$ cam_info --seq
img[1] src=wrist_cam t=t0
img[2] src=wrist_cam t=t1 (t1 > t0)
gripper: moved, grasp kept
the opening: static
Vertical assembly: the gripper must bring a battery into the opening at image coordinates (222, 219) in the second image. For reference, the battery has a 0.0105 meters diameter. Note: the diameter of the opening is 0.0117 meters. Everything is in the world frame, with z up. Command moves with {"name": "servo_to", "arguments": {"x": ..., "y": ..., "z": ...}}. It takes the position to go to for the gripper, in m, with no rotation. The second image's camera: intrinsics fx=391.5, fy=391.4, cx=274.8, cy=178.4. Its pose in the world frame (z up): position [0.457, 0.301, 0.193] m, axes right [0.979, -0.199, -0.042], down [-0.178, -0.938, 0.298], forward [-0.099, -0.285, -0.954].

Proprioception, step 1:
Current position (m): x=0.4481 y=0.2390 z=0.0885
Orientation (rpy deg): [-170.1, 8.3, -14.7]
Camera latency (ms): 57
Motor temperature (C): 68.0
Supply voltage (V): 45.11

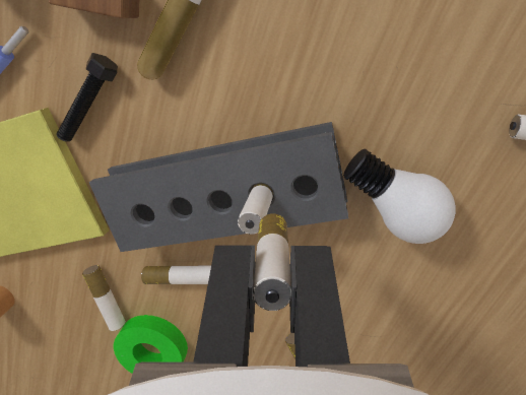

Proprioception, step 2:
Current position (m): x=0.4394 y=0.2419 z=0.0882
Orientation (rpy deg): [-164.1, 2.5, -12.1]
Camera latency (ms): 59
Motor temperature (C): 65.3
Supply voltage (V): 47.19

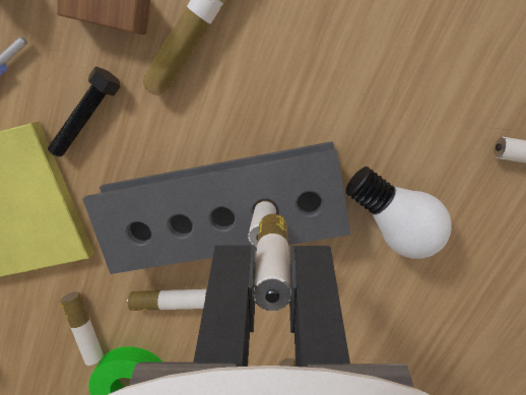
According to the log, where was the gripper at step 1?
x=0.4481 y=0.2390 z=0.0885
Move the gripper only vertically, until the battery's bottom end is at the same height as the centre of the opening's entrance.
{"name": "servo_to", "arguments": {"x": 0.4394, "y": 0.2419, "z": 0.0505}}
